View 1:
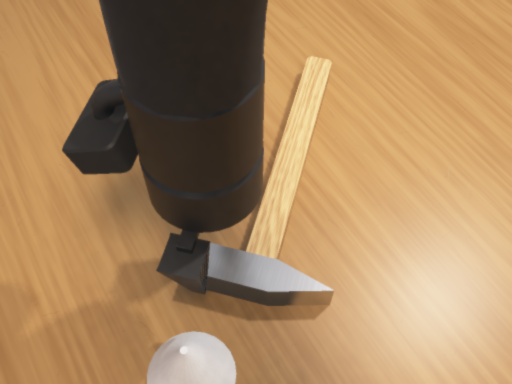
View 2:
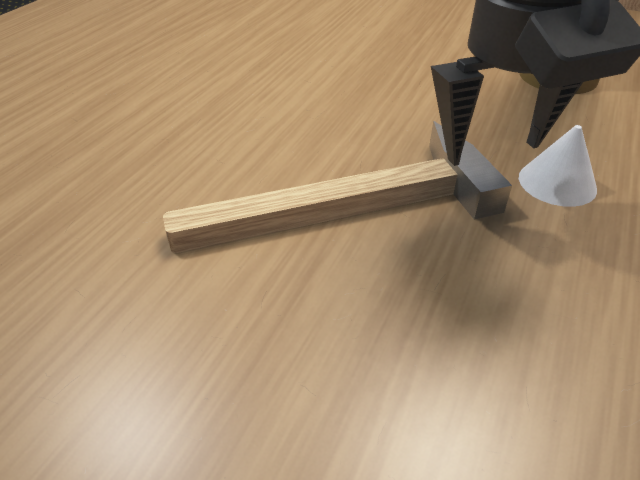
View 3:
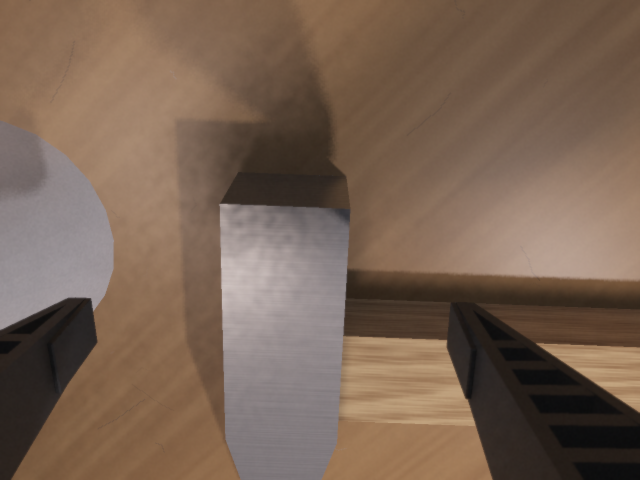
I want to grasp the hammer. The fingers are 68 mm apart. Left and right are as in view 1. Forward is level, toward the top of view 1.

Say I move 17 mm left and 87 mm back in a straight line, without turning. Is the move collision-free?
No
